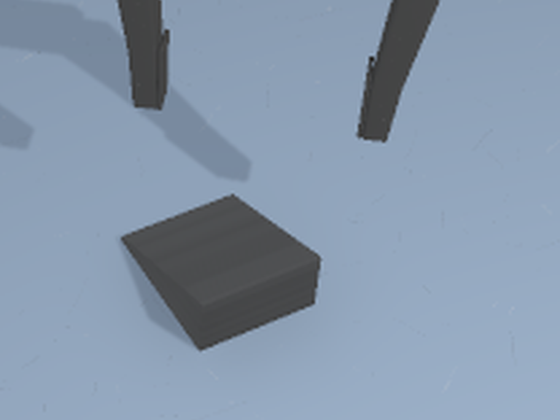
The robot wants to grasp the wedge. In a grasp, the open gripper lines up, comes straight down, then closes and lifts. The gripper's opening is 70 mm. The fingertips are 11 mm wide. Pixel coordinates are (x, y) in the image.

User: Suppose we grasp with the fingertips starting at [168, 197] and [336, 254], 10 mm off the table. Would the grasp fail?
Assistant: Yes
